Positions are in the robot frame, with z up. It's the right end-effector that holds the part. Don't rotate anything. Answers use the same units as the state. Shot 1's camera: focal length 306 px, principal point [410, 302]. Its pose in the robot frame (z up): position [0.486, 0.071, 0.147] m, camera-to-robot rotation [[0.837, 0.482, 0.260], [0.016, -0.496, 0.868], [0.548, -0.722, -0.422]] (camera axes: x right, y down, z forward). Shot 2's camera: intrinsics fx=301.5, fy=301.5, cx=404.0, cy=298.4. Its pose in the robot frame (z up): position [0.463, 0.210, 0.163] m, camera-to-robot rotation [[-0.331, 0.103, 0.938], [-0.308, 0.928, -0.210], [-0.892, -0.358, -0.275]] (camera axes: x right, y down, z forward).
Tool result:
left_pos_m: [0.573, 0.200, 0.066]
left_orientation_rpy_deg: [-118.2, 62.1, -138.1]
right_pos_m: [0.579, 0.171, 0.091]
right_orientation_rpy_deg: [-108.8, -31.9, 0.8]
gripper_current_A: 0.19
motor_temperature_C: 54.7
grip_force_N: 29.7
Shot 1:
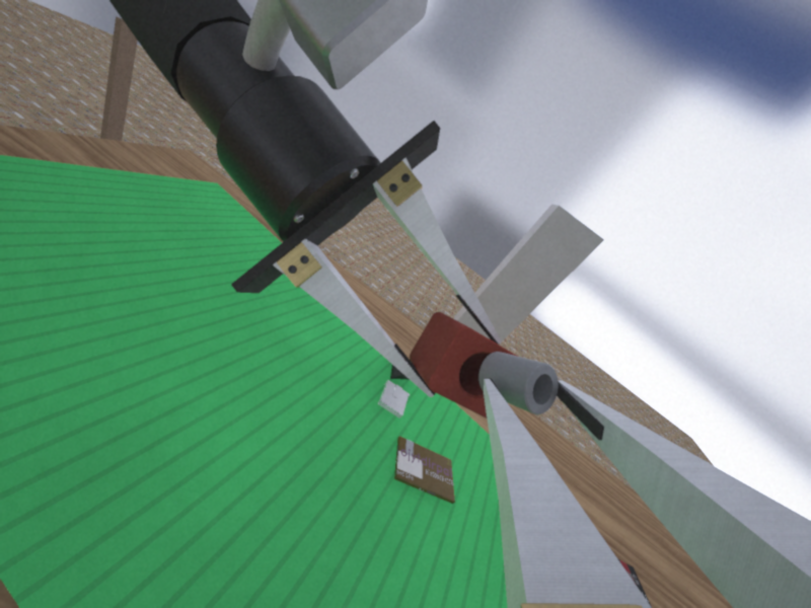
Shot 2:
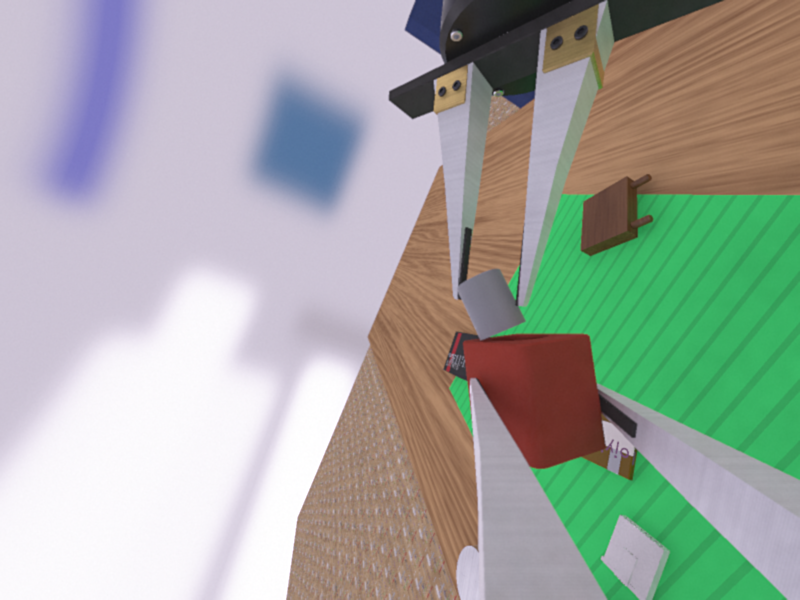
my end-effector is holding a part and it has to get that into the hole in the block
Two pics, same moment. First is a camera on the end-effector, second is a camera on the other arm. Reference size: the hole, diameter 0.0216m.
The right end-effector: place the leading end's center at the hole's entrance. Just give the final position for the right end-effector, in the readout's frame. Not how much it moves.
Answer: [0.575, 0.172, 0.086]
